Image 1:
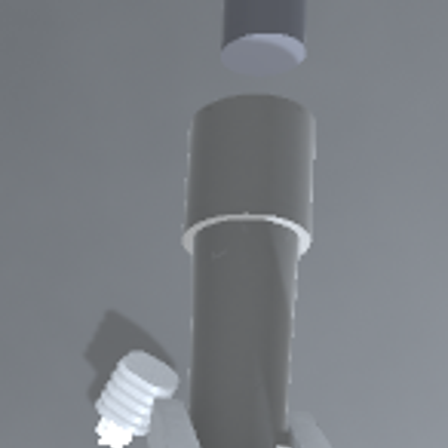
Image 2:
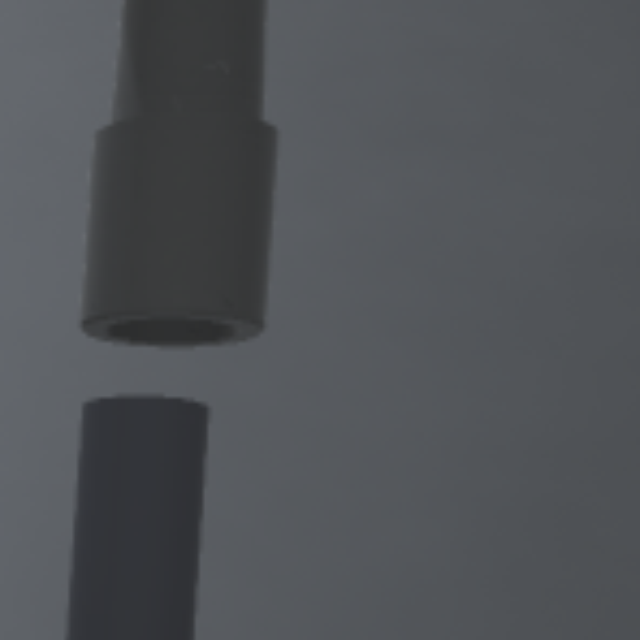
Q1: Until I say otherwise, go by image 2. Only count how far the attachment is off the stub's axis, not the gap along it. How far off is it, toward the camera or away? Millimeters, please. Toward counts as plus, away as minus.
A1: -3.2 mm
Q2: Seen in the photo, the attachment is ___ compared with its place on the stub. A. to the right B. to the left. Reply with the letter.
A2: A
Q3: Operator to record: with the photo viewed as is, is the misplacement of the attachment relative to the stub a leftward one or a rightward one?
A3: Rightward
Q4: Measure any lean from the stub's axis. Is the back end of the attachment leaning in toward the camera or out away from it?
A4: toward
